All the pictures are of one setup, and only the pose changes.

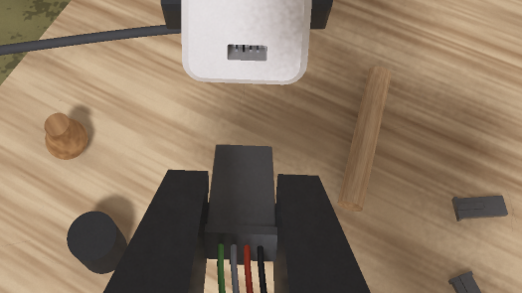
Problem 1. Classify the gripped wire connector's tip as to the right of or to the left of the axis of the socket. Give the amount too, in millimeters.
0.0 mm
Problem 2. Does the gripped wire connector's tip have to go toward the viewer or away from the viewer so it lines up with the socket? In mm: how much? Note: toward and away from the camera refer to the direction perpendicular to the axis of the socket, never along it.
0.0 mm
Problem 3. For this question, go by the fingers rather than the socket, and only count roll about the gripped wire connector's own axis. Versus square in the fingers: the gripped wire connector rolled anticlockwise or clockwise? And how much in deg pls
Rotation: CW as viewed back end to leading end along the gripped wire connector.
0°
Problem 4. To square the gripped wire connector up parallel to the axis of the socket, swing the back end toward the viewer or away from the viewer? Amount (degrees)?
0°

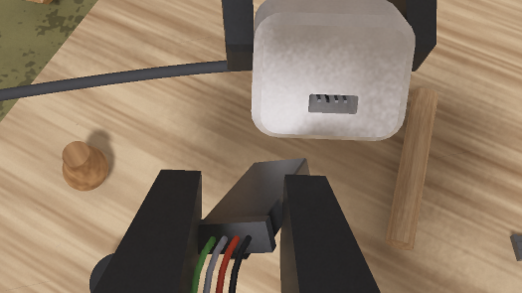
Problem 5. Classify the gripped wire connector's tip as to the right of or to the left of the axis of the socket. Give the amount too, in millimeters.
12.9 mm left
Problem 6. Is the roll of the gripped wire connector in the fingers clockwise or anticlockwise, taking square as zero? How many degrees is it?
16° anticlockwise
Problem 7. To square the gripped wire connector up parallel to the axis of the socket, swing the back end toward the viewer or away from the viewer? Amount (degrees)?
12° away

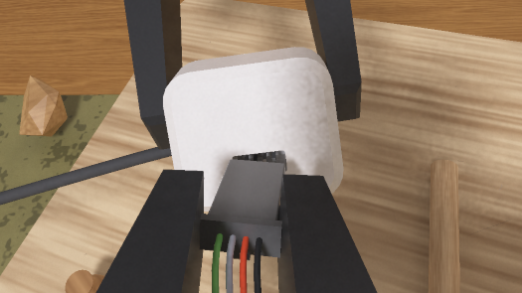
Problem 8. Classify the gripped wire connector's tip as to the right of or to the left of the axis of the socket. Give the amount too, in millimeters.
0.5 mm left
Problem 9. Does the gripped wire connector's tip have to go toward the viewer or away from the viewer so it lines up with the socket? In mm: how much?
1.5 mm away
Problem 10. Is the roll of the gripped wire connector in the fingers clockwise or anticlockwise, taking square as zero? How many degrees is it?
0°
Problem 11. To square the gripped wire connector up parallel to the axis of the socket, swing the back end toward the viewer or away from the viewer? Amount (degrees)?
1° toward

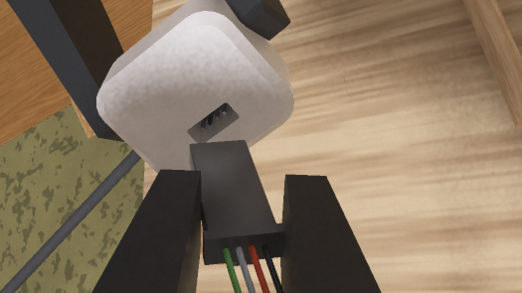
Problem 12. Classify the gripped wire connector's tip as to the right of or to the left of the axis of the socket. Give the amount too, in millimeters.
1.4 mm right
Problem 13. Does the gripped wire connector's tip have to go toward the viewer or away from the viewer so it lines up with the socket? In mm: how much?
0.8 mm away
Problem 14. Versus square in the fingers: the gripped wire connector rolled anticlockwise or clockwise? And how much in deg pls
0°
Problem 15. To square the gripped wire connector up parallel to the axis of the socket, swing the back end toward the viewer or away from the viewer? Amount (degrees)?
1° toward

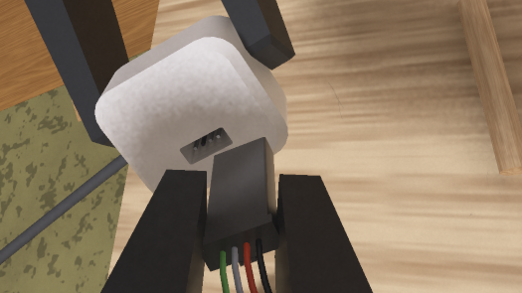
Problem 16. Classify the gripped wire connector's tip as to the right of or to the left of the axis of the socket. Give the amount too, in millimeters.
7.9 mm right
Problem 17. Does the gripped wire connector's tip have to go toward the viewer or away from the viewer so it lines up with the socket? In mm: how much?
6.4 mm away
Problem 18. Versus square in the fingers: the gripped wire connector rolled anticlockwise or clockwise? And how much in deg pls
26° anticlockwise
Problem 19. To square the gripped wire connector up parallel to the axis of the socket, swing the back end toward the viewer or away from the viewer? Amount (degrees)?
2° away

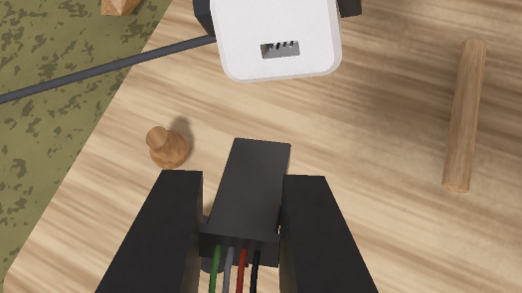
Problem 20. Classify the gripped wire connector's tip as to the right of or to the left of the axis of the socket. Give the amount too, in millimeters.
2.0 mm right
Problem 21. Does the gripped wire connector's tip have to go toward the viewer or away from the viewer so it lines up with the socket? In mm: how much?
4.5 mm away
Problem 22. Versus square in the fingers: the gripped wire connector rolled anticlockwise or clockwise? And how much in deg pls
1° anticlockwise
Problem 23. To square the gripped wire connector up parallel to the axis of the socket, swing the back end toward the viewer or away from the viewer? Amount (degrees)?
3° toward

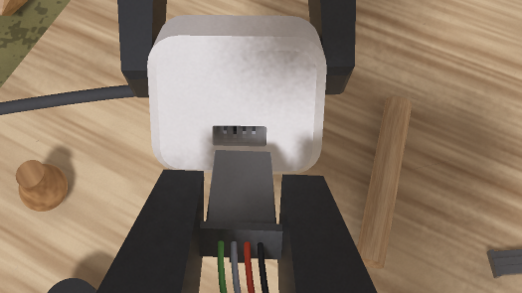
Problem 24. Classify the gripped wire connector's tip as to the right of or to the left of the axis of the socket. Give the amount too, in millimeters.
0.9 mm right
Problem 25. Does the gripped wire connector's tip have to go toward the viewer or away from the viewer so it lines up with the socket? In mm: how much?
1.3 mm toward
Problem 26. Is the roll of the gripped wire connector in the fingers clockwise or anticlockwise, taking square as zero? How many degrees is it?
0°
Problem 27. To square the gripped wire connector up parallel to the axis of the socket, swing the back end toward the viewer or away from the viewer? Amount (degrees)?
4° away
